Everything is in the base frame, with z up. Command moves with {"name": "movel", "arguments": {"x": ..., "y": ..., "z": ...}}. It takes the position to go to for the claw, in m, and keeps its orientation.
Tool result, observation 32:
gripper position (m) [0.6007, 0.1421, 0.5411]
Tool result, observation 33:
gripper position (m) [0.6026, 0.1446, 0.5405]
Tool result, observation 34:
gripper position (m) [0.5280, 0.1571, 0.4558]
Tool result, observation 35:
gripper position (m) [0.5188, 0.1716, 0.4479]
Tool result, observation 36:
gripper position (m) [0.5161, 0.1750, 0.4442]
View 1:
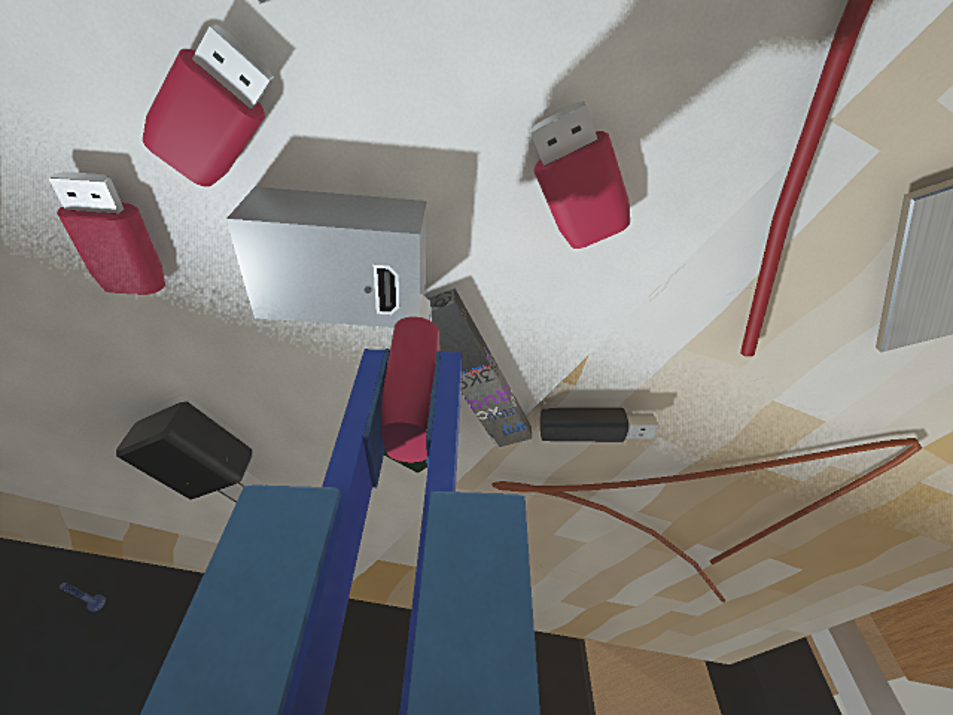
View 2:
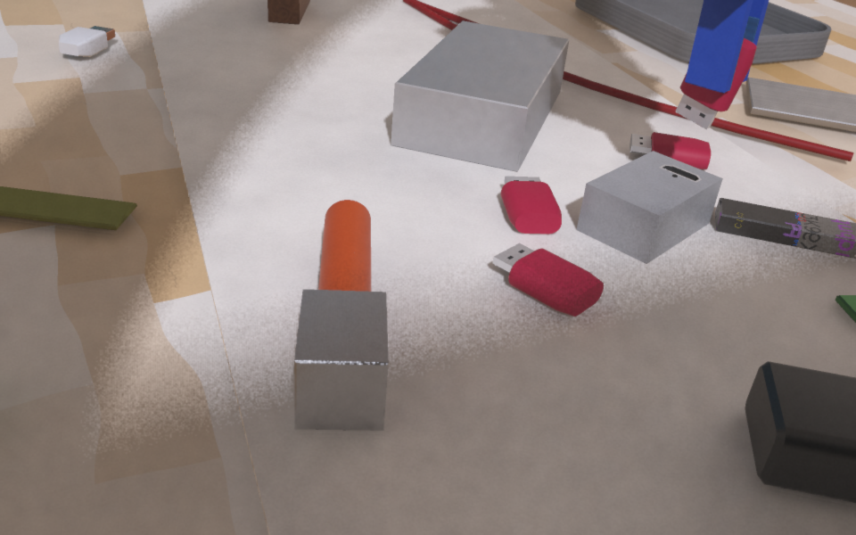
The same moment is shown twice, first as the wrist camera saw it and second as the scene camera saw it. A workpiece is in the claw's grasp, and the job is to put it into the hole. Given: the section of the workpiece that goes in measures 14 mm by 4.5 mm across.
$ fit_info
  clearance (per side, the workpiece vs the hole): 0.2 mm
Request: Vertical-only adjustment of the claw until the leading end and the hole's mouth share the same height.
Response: {"name": "movel", "arguments": {"x": 0.5161, "y": 0.1750, "z": 0.4272}}
